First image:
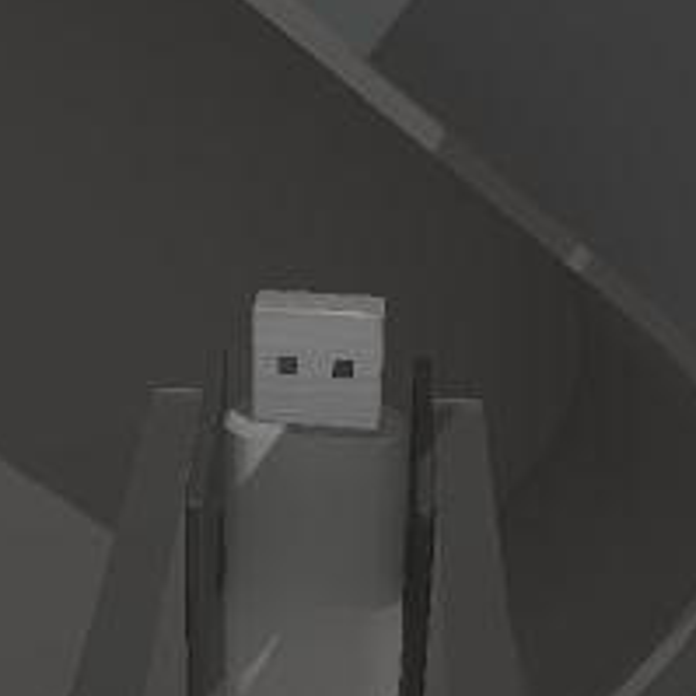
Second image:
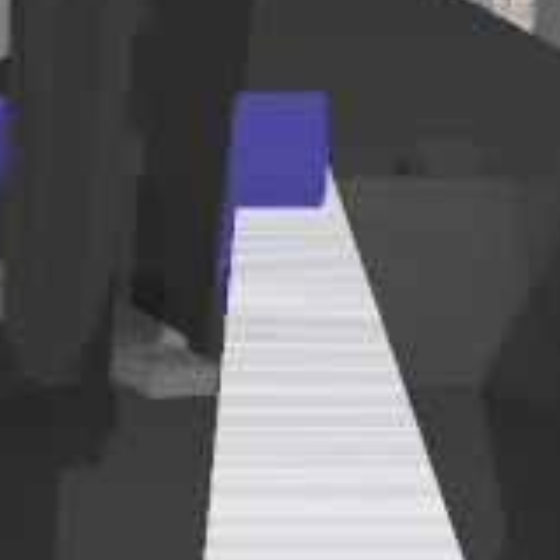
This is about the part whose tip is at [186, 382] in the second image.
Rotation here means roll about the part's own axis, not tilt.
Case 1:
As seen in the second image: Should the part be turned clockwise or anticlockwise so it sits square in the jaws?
Anticlockwise
